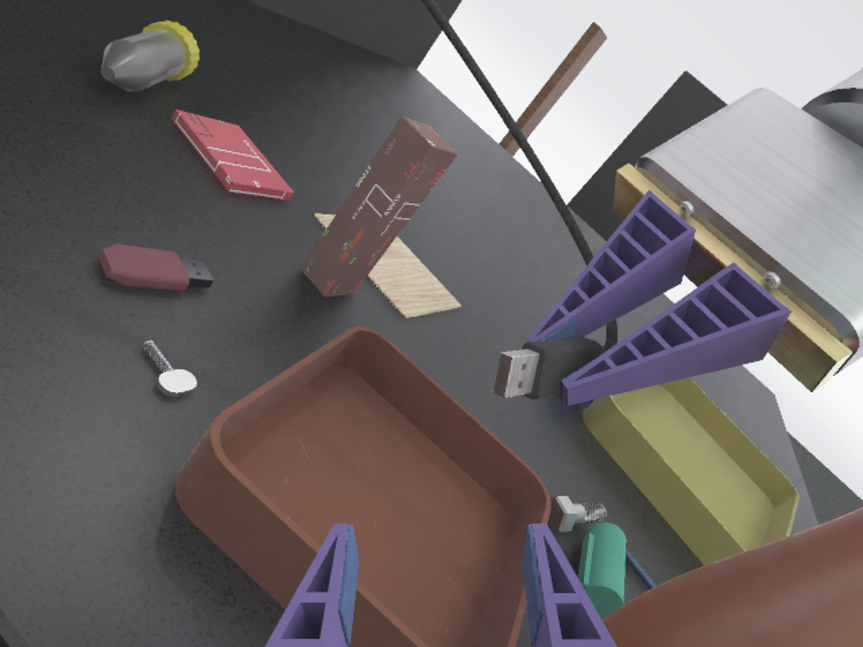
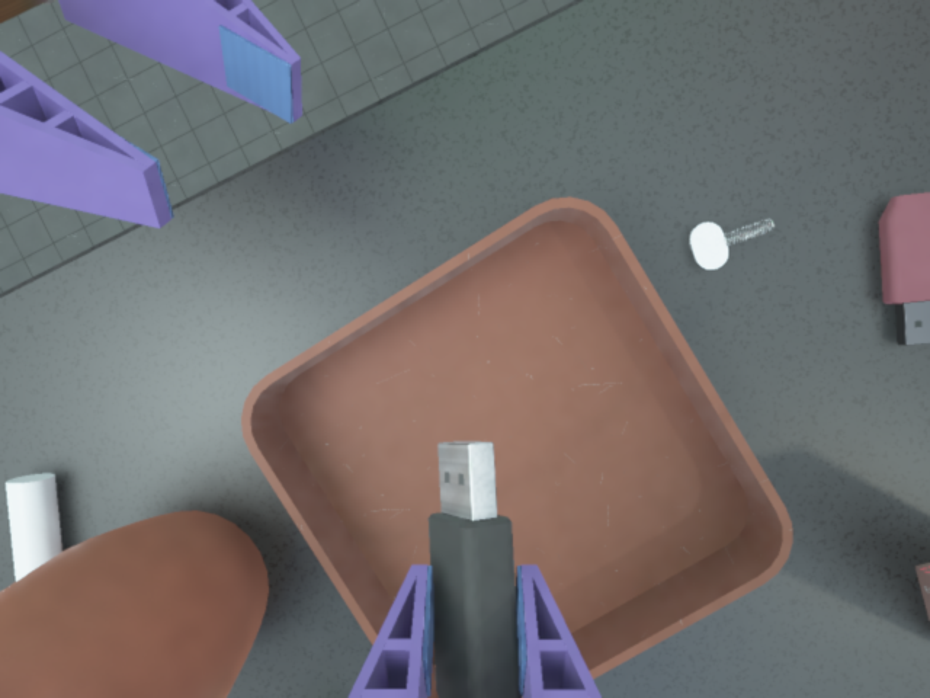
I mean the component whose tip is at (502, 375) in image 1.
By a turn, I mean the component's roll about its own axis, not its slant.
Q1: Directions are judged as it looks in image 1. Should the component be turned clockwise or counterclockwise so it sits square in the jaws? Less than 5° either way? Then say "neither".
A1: clockwise

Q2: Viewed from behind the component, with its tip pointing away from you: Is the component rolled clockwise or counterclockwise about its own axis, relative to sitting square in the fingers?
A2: clockwise

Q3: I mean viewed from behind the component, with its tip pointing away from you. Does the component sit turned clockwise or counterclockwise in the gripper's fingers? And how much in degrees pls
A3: clockwise, 28°

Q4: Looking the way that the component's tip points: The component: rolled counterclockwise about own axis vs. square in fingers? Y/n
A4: no
